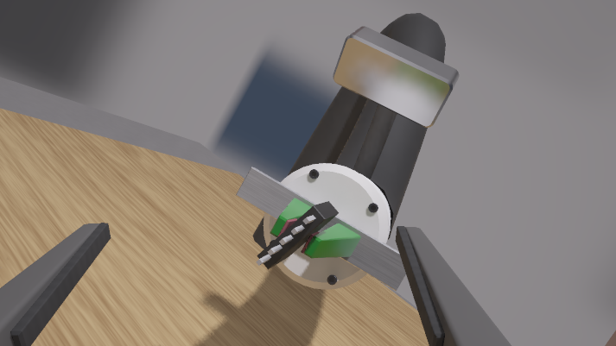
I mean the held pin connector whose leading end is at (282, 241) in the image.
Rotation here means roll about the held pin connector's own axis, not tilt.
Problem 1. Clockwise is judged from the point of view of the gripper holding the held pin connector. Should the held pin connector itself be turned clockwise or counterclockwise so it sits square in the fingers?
clockwise
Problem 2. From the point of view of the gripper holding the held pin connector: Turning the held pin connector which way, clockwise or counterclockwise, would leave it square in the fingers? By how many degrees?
clockwise, 19°
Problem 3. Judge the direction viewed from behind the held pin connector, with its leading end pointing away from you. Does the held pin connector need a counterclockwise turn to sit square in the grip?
no
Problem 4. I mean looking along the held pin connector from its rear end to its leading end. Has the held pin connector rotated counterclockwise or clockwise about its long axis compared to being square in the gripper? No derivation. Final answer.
counterclockwise
